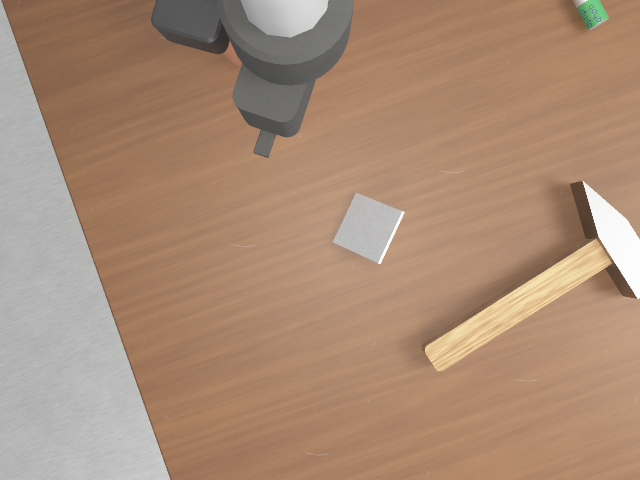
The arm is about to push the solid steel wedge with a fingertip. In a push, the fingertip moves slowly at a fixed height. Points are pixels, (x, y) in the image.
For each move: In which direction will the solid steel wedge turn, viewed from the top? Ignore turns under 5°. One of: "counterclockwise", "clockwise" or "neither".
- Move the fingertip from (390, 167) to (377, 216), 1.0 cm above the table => neither
